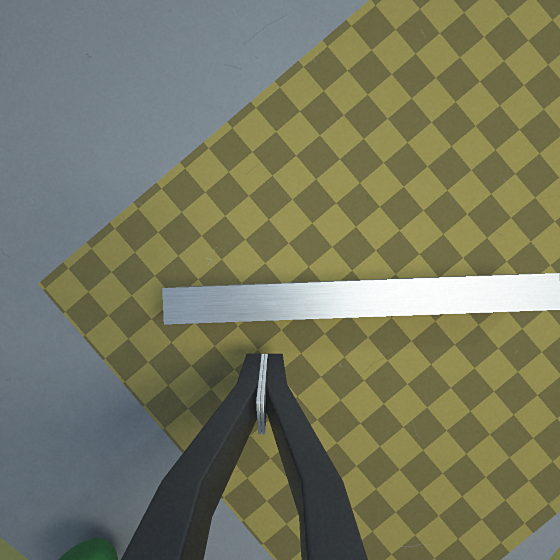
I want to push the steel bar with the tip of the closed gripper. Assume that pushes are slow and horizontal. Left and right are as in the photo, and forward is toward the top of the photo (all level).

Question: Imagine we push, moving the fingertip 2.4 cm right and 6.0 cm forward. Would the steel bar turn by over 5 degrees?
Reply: Yes

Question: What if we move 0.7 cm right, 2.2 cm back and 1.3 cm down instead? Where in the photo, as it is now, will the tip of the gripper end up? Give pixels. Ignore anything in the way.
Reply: [277, 391]
